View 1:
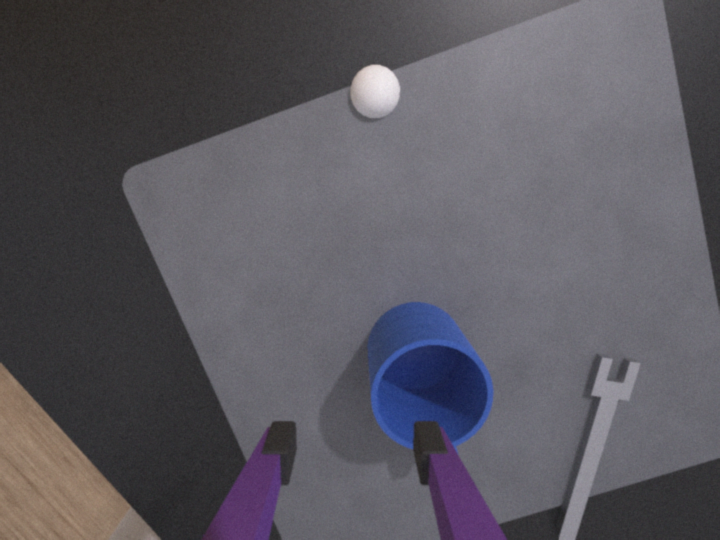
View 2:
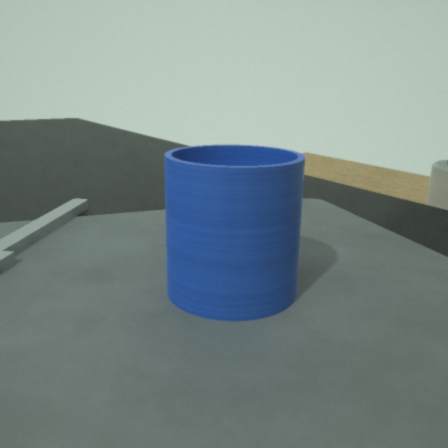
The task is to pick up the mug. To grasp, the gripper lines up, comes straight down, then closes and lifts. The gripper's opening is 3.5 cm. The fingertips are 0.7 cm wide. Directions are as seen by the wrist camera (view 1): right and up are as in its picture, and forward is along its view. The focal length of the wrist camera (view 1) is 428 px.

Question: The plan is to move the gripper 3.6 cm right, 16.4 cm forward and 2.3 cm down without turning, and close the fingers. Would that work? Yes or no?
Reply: No

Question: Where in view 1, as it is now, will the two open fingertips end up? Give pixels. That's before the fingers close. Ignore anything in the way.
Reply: (385, 376) and (436, 376)
